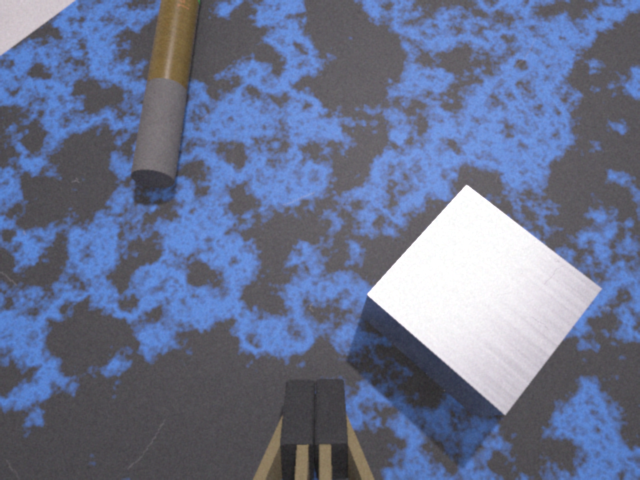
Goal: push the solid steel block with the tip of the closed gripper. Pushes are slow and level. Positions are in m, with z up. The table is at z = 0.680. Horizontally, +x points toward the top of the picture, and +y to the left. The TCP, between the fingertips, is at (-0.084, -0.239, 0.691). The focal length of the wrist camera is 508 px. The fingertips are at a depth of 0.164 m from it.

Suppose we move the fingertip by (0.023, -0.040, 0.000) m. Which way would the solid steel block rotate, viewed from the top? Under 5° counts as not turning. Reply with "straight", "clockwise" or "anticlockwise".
straight

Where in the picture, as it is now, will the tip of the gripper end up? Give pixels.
(433, 325)

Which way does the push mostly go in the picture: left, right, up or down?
right
